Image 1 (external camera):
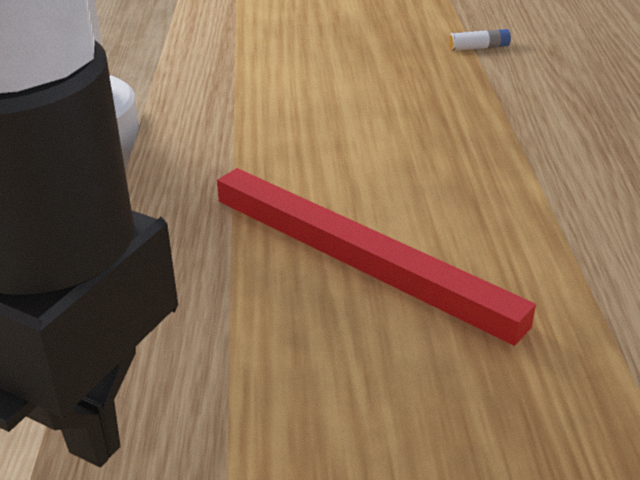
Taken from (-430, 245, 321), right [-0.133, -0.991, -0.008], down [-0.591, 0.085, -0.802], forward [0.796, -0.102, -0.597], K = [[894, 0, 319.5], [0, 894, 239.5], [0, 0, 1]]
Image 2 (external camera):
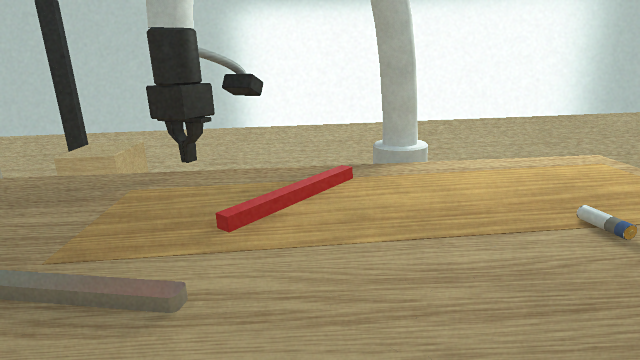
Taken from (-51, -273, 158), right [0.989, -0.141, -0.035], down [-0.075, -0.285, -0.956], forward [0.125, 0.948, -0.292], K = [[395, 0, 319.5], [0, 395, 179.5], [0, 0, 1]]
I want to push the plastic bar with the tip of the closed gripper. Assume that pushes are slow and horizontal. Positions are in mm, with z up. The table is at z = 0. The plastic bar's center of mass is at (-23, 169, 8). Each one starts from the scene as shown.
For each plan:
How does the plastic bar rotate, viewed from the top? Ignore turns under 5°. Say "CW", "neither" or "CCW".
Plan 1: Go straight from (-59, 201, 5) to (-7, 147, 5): CCW
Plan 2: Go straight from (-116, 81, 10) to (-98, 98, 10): neither
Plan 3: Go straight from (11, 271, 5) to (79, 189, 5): CW
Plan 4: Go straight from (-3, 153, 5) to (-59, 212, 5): CCW
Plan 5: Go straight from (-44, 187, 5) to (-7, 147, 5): CCW
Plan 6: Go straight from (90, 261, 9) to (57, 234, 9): neither
